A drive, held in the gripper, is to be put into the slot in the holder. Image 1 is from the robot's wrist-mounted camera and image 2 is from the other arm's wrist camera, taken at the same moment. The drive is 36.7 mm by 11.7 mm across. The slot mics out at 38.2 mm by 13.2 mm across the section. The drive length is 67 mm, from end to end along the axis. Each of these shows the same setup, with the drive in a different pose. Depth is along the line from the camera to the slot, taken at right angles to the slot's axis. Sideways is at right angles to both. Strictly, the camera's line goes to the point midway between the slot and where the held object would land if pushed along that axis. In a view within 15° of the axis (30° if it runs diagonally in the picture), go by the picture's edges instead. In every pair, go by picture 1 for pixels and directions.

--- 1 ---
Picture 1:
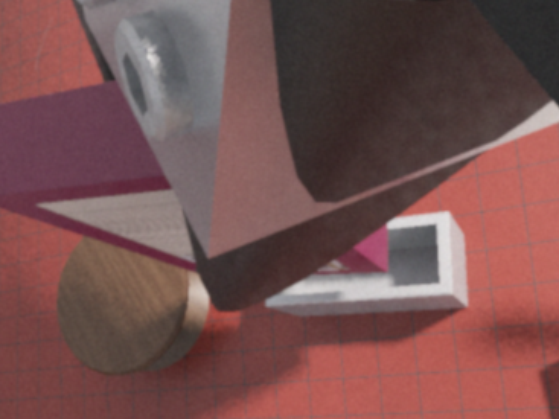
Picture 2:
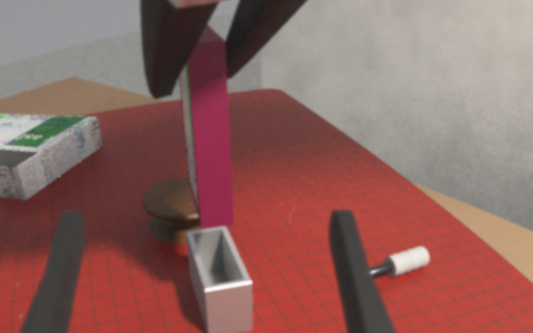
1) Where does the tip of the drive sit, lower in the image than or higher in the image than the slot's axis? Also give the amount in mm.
Lower, 3.2 mm
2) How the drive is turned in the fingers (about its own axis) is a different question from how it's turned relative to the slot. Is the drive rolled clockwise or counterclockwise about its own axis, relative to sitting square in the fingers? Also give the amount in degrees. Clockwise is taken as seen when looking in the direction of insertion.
Clockwise, 31°
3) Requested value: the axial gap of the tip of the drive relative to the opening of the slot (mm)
21.2 mm

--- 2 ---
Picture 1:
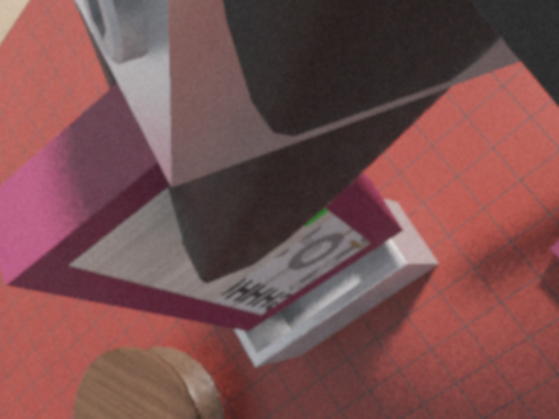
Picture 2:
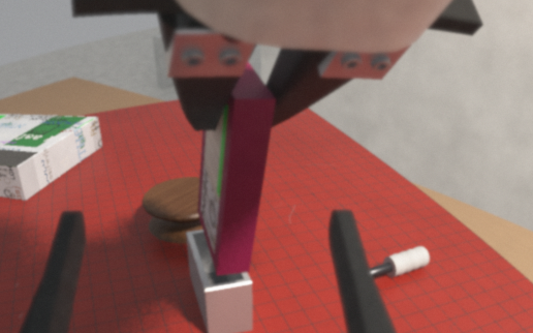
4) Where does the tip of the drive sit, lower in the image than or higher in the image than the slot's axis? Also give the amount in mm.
Higher, 5.4 mm
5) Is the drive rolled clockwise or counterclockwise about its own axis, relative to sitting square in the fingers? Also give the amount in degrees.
0°
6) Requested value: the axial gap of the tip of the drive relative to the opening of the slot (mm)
12.2 mm
